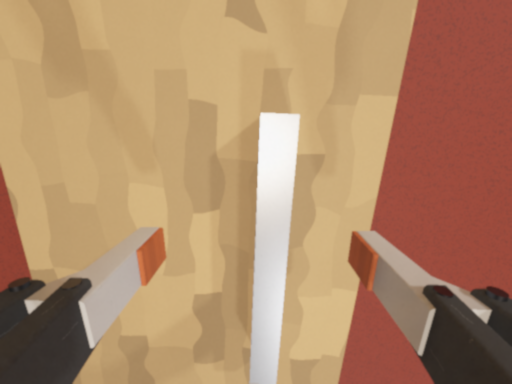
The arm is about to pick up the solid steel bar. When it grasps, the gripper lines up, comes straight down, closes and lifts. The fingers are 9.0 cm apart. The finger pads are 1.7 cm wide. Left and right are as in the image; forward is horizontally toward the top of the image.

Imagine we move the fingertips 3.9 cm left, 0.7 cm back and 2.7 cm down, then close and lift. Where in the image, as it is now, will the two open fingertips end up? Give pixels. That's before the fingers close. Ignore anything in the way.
(120, 230) and (266, 233)

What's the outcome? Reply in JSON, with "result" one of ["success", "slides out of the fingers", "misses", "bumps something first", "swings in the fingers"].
{"result": "bumps something first"}

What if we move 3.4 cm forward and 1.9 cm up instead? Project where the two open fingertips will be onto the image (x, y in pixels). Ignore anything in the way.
(132, 184) and (381, 188)

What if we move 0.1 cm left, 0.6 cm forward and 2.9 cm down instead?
(182, 210) and (330, 213)

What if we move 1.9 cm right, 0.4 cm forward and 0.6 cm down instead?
(205, 230) and (383, 233)

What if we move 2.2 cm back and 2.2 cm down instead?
(183, 257) and (331, 260)
